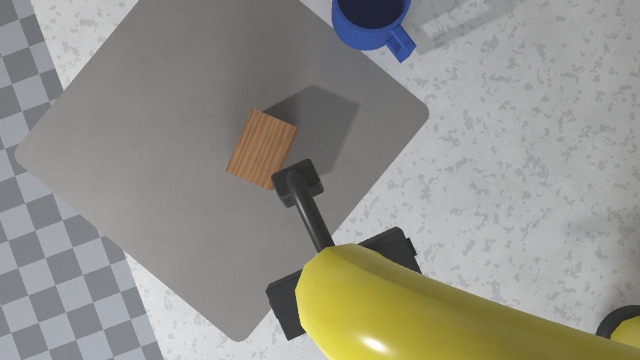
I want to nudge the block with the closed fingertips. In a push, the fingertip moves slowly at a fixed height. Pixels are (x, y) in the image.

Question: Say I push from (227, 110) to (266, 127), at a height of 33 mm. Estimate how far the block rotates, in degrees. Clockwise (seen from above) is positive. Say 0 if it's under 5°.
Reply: 35
